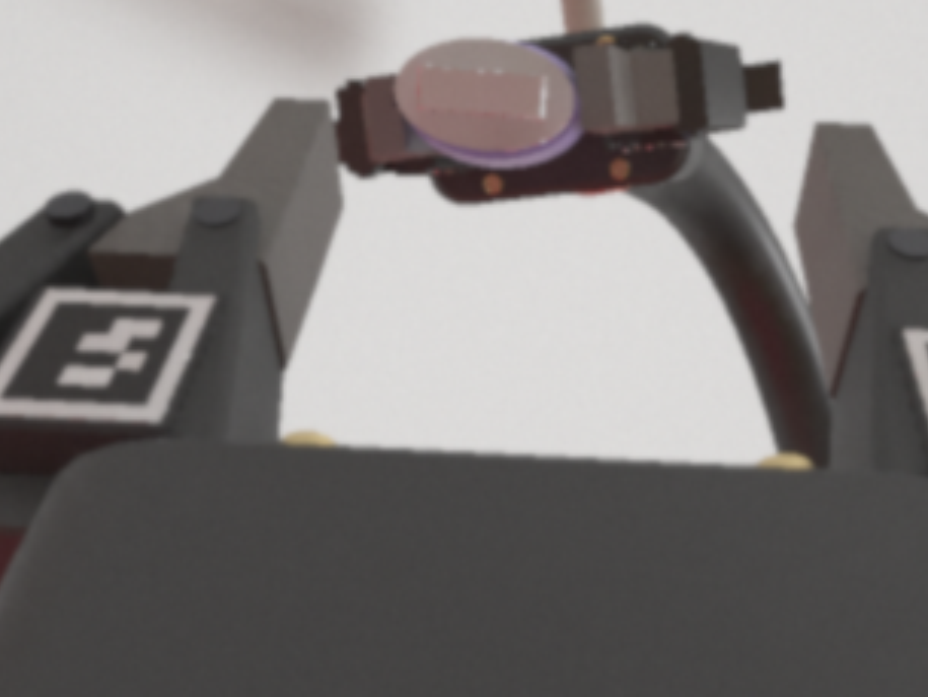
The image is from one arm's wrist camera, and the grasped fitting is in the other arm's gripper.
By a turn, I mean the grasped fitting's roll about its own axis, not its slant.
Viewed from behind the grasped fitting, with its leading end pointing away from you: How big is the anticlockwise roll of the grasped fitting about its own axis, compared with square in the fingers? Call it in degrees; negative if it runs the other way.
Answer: 11.8
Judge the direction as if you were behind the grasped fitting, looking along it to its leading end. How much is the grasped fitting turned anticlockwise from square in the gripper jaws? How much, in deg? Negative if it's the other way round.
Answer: 11.8
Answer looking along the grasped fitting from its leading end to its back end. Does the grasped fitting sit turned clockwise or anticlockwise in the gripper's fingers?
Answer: Clockwise
